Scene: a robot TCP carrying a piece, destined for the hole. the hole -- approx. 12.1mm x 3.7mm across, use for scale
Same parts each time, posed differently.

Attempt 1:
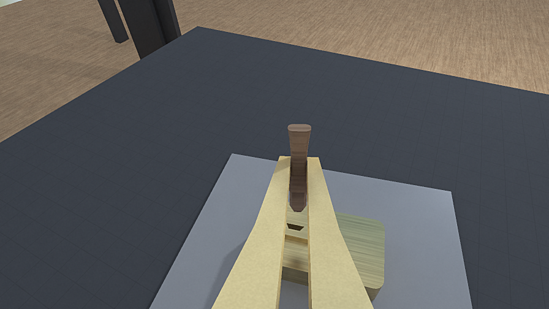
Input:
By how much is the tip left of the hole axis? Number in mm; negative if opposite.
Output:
-1.6
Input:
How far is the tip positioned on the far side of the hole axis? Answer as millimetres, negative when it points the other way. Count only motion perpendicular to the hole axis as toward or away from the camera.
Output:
-4.8
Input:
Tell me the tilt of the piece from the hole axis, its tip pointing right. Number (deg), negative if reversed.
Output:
0.3
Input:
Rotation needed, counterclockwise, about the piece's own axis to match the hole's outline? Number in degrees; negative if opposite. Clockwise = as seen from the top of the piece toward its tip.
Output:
-10.7
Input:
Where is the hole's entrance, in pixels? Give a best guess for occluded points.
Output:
(294, 227)
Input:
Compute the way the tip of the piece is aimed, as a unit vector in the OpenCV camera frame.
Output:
[0.02, 0.85, 0.53]

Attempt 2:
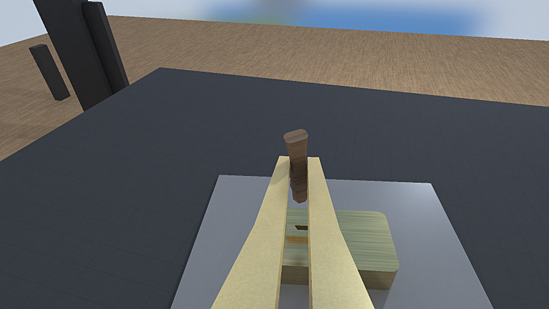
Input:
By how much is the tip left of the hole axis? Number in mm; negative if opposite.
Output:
1.8
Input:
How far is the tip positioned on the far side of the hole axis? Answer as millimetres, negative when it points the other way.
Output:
-0.7
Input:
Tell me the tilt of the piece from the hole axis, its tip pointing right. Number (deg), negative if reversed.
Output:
4.4
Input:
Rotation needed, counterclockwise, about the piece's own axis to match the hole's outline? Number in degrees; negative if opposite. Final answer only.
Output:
-21.0
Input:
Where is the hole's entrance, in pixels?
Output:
(303, 227)
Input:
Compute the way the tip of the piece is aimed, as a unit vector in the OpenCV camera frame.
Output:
[0.11, 0.68, 0.72]

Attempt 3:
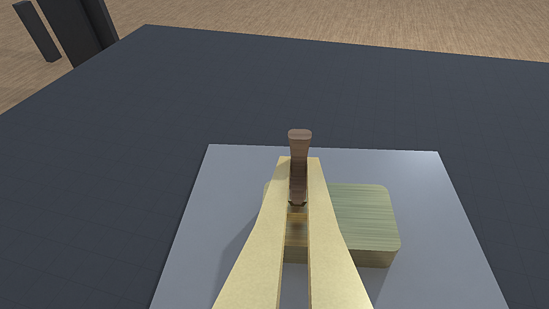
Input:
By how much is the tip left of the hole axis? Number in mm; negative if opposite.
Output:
0.0
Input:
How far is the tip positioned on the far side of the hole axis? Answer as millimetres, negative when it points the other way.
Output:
0.0
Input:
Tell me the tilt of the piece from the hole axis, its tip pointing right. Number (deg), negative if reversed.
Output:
0.0
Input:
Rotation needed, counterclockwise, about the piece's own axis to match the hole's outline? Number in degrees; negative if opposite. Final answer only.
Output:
0.0
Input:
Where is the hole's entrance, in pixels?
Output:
(297, 203)
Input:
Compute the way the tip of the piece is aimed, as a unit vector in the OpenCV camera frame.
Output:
[0.02, 0.72, 0.69]

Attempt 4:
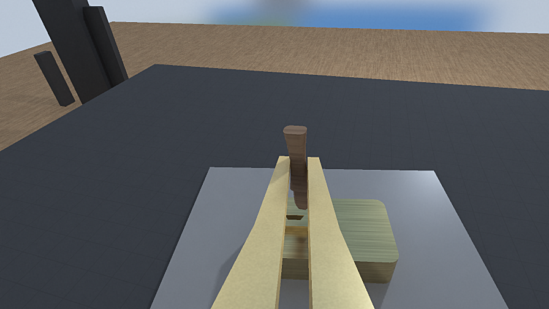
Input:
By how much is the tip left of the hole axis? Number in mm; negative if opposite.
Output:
-5.0
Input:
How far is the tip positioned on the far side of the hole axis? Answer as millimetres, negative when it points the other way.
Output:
-0.4
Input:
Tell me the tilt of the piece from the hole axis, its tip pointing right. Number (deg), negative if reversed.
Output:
4.1
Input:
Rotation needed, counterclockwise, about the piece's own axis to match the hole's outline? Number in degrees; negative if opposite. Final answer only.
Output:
12.5
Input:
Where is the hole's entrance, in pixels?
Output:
(294, 217)
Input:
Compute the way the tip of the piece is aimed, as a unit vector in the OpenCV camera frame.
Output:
[0.11, 0.80, 0.59]

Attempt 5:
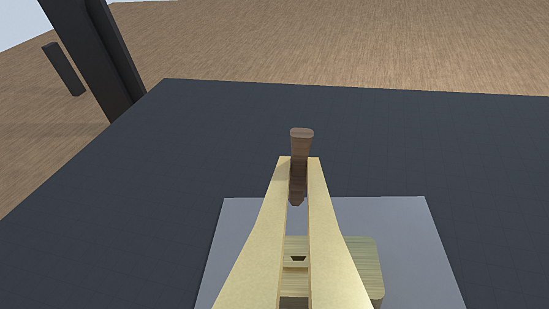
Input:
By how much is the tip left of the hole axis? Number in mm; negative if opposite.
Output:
-2.0
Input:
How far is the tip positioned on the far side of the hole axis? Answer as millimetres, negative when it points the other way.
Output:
1.9
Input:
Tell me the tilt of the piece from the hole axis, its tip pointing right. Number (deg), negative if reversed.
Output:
-7.0
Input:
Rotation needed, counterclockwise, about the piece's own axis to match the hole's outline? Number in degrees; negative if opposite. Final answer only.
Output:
0.0
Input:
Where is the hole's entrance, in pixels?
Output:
(298, 258)
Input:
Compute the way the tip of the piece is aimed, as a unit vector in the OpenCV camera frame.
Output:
[-0.02, 0.75, 0.67]

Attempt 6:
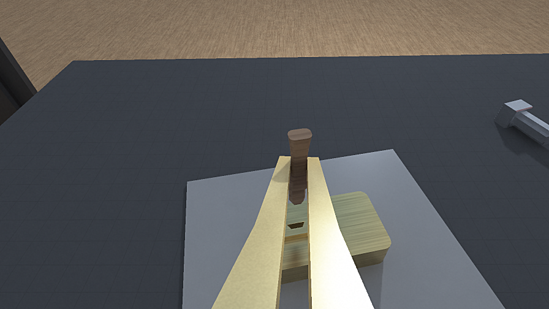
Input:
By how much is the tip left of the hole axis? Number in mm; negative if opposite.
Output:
-0.3
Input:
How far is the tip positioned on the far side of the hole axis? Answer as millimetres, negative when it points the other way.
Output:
0.2
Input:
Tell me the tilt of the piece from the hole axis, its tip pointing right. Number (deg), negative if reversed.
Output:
0.0
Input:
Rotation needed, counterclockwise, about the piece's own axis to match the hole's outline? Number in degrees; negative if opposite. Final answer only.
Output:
0.0
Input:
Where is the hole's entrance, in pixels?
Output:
(296, 225)
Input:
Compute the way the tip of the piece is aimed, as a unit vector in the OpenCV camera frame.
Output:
[0.02, 0.72, 0.69]

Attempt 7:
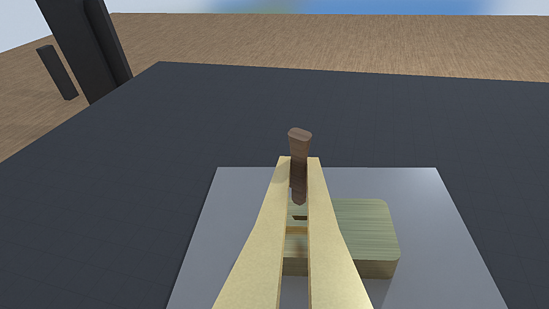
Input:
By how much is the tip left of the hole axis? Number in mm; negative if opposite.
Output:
1.8
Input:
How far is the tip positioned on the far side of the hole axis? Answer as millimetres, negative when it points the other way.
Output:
-1.5
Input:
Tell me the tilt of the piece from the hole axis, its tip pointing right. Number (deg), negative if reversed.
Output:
-2.4
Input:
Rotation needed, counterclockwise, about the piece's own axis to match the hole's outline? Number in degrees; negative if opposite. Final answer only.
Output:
26.9
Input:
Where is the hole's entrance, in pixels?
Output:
(300, 217)
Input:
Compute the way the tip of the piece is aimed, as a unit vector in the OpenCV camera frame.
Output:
[0.02, 0.72, 0.69]

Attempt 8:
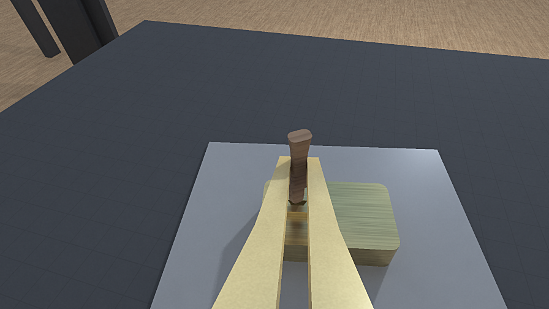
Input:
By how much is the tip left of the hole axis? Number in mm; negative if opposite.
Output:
0.0
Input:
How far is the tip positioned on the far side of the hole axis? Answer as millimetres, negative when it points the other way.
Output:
0.2
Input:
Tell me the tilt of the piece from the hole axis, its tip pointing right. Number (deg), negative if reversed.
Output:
-0.1
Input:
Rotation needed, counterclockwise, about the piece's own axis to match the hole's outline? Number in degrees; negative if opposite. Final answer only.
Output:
-23.2
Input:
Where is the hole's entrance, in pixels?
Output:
(297, 202)
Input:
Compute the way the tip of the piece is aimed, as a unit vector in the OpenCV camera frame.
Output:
[0.02, 0.69, 0.72]
